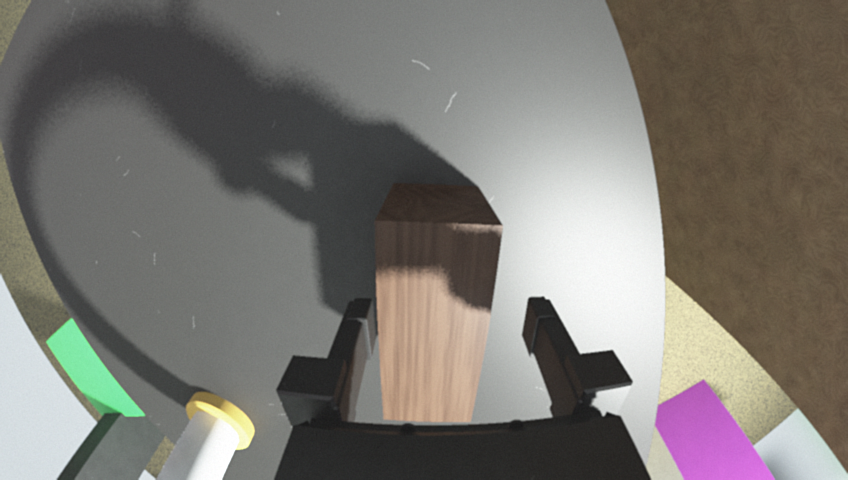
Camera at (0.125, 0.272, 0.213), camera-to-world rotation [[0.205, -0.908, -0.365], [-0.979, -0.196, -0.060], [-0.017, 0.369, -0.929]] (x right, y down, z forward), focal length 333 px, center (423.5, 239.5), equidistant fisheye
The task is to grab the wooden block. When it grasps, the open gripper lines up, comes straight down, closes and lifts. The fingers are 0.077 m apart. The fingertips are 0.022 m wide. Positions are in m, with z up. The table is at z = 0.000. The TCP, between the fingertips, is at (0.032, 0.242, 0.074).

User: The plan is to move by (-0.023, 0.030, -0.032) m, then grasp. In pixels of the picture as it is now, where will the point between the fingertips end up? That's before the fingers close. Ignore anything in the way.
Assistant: (390, 310)

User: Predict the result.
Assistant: A finger hits the wooden block on the way in.

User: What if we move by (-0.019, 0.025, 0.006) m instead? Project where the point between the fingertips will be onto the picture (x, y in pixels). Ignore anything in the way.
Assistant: (393, 345)

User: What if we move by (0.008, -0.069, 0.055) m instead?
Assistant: (614, 396)
